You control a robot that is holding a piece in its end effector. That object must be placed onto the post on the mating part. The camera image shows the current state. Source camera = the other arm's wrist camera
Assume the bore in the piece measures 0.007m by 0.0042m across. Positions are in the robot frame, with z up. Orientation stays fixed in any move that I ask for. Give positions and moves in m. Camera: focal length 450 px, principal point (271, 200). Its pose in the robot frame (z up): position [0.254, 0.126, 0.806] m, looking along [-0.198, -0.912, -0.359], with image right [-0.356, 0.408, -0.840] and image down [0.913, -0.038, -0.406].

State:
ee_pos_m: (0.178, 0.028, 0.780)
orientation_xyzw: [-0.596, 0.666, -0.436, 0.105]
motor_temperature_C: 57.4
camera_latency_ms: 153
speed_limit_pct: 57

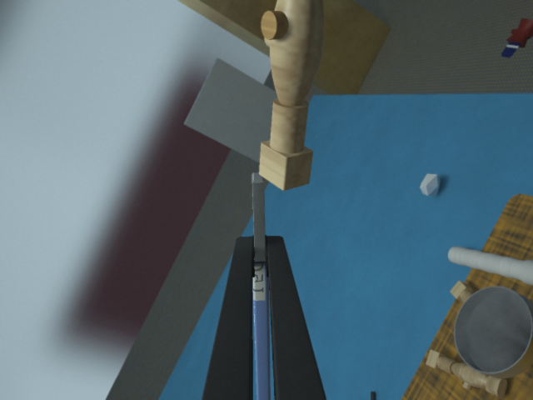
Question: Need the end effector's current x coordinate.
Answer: 0.178 m

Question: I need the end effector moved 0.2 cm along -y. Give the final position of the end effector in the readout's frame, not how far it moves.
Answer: (0.178, 0.026, 0.780)

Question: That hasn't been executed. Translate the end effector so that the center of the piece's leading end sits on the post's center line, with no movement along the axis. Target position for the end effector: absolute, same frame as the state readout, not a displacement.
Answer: (0.175, 0.018, 0.786)
